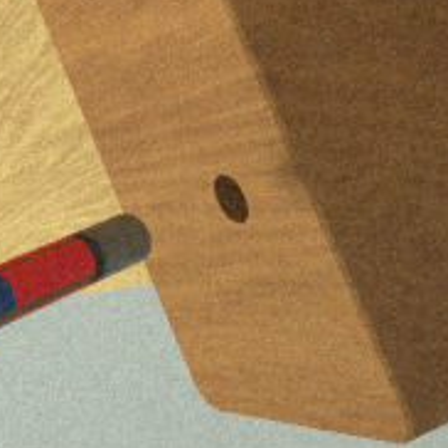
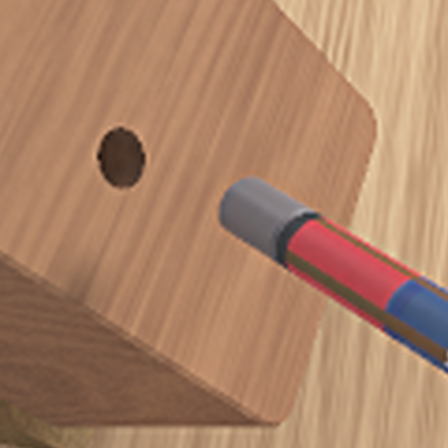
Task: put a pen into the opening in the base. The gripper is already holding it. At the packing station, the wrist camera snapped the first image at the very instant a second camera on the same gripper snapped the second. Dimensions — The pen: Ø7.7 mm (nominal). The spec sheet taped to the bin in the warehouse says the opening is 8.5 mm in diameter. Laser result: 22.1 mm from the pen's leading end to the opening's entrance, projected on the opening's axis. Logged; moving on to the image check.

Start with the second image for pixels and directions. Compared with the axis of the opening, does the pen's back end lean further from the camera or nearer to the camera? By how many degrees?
15° nearer
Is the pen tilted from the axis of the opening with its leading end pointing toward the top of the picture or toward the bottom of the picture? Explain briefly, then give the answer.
Leading end at (240,202)
30 mm back along its center line: (393,297)
If it were straight, that would be at (442,186)
The difference has a component of 103.8 px toward the bottom of the picture
At about 8.51 px/mm, that's 103.8 / 8.51 = 12.2 mm
Its back end leans asin(12.2 / 30) = 24° that way, so its leading end points toward the top of the picture
=> Up
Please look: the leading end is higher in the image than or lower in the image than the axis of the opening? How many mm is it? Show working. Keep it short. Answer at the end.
Leading end at (240,202), opening at (121,158)
Gap along the axis ≈ 22.1 mm
Pushed straight in, it lands at (107,212)
Its miss has a component of 52.8 px toward the bottom of the picture
Scale that way ≈ 7.37 px/mm
Offset = 52.8 / 7.37 = 7.2 mm
=> 7.2 mm lower
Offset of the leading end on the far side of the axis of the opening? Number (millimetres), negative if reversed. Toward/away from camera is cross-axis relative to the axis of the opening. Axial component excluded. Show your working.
The second image: leading end at (240,202), opening at (121,158)
The first image: leading end at (132,236), opening at (230,199)
Let g be the gap along the axis, d the offset away from the second image's camera, and s the offset downward in the second image
s ≈ 7.2 mm
In the second image it looks 13.3 mm out along the axis: 0.72 g + 0.7 d - 0.02 s = 13.3
In the first image it looks -0.4 mm across the axis (down is positive): -0.88 d - 0.47 s = -0.4
Solving: g = 22.0 mm, d = -3.4 mm
=> -3.4
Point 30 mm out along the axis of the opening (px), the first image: (71,265)
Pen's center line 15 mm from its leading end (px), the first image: (73,262)
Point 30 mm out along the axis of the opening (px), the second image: (303,140)
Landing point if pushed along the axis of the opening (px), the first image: (253,186)
